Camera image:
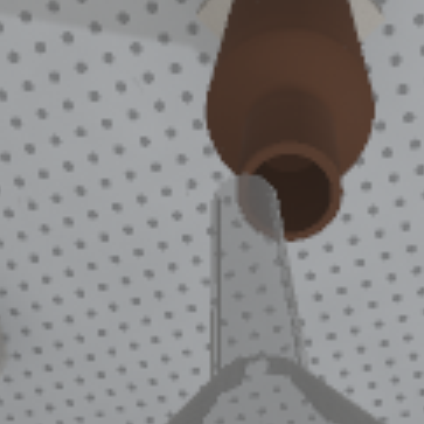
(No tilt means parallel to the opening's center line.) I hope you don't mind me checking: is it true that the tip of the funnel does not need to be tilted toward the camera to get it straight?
Yes
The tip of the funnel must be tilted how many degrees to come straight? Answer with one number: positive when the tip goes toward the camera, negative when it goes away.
-11°
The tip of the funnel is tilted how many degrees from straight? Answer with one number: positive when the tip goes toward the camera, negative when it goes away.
+11°
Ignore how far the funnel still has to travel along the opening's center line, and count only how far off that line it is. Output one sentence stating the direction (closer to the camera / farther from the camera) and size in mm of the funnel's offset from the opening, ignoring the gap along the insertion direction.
The funnel is 3.5 mm closer to the camera.
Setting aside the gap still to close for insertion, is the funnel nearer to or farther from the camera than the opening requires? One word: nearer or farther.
nearer
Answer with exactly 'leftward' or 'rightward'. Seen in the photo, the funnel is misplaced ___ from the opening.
leftward
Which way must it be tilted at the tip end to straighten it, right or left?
right
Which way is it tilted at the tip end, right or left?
left
